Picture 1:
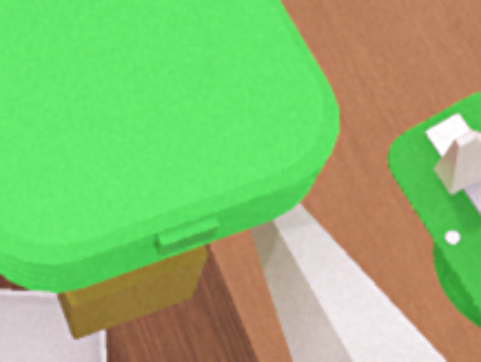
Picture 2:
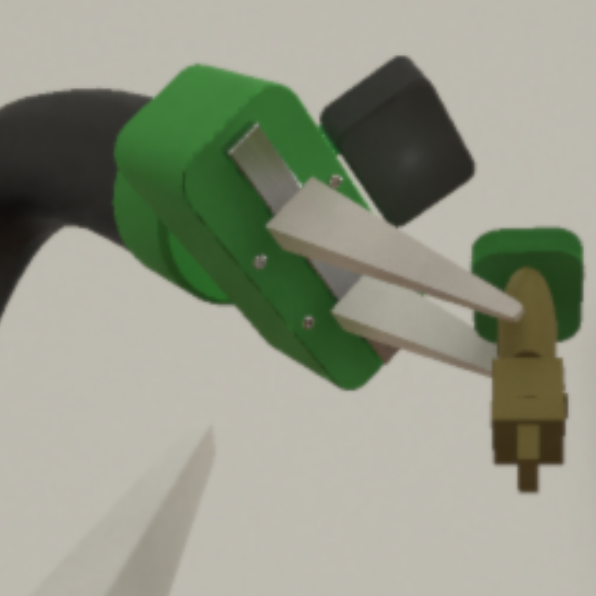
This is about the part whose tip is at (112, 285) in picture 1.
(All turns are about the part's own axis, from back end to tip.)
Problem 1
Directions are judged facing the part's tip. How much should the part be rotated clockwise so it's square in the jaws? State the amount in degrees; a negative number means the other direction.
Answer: -19
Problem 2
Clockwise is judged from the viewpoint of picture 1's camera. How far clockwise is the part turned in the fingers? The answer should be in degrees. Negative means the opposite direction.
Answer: -19
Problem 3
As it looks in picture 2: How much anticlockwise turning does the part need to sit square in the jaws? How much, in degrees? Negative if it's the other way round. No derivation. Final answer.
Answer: +19
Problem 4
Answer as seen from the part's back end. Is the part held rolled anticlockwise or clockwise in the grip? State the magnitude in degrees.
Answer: anticlockwise, 19°
